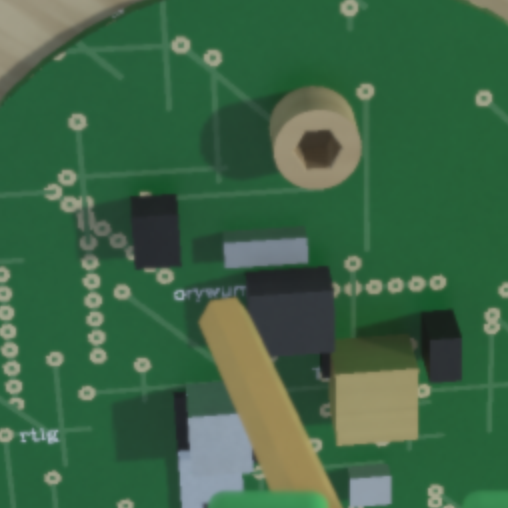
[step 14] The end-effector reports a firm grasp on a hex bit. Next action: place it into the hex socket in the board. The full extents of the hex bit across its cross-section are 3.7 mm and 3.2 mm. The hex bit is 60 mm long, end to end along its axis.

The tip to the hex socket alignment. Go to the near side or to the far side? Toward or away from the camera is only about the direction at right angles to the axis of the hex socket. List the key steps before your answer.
Tip at (223, 316), hex socket at (317, 150)
Gap along the axis ≈ 38.0 mm
Pushed straight in, it lands at (199, 101)
Its miss has a component of 67.7 px to the near side
Scale that way ≈ 10.01 px/mm
Offset = 67.7 / 10.01 = 6.8 mm
=> Far side

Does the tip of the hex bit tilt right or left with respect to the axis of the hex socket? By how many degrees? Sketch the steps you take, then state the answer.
Tip at (223, 316)
10 mm back along its center line: (256, 389)
If it were straight, that would be at (231, 393)
The difference has a component of 24.8 px right
At about 15.09 px/mm, that's 24.8 / 15.09 = 1.6 mm
Its tail end leans asin(1.6 / 10) = 9° that way, so its tip points left
=> 9° left
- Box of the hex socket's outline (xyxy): [295, 130, 340, 169]
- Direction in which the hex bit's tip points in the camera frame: [-0.30, -0.43, 0.85]
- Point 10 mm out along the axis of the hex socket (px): (329, 199)
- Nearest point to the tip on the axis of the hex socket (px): (370, 371)
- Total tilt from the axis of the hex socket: 9°
